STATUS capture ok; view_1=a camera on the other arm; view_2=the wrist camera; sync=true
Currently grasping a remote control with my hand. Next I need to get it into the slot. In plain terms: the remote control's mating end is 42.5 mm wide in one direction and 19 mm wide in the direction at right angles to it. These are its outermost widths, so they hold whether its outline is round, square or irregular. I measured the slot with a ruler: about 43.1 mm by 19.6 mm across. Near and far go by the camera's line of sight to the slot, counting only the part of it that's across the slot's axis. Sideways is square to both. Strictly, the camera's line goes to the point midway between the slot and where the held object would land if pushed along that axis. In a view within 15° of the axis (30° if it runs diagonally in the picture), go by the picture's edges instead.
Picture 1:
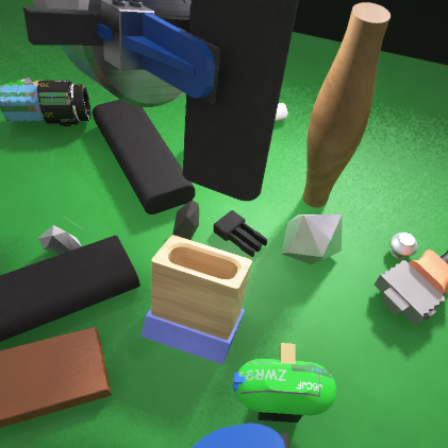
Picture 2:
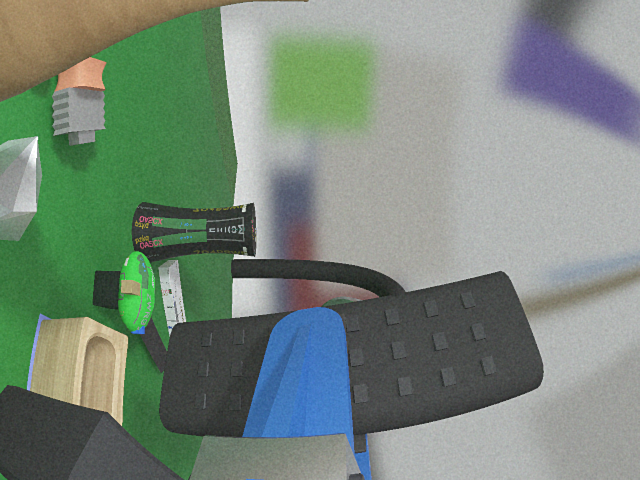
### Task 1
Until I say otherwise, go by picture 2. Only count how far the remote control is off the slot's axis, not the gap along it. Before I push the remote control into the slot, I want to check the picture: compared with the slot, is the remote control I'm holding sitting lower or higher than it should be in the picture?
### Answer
higher
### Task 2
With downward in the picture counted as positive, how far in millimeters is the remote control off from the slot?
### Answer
-4.3 mm
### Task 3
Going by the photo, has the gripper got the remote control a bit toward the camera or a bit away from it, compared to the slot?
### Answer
A bit toward the camera, 2.7 mm.
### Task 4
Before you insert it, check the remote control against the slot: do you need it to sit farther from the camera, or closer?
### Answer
Farther
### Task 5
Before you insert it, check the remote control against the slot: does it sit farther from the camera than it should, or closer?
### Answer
Closer
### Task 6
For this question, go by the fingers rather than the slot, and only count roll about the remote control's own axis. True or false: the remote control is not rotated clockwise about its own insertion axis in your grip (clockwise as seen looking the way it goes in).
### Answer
True
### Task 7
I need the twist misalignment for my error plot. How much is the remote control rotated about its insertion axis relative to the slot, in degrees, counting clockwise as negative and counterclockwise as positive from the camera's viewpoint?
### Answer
-7.6°
